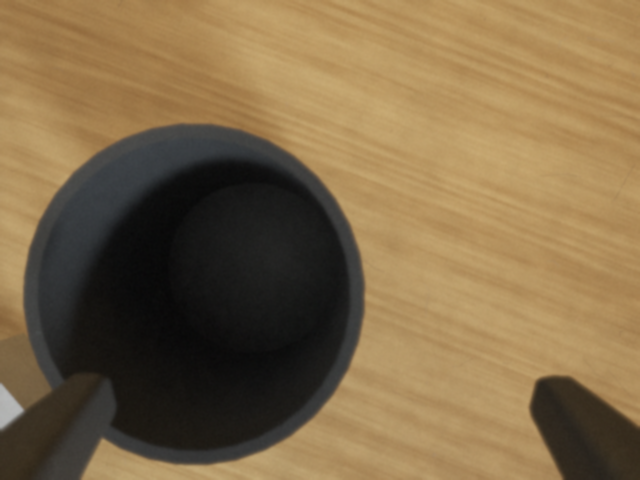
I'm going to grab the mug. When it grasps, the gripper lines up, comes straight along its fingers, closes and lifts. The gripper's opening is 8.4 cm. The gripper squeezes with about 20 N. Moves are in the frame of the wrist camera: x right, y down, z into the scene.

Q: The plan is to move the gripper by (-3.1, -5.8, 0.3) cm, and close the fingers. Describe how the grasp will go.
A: The fingers miss it, and close on air.
